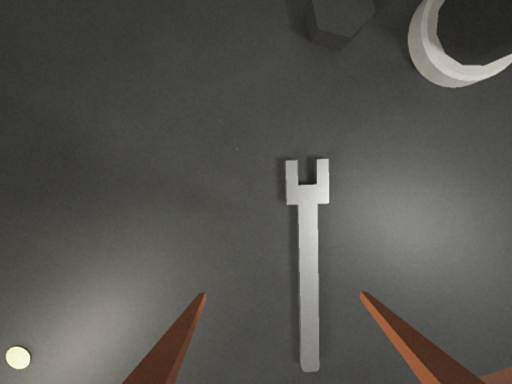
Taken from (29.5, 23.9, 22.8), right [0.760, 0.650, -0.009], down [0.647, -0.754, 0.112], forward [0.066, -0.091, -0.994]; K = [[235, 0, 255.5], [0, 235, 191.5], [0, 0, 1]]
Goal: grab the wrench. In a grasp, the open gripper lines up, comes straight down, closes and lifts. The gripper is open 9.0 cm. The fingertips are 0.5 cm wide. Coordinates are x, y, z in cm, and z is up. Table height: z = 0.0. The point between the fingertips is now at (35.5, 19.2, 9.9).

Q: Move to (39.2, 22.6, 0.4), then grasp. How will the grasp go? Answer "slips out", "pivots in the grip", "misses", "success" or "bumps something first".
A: success
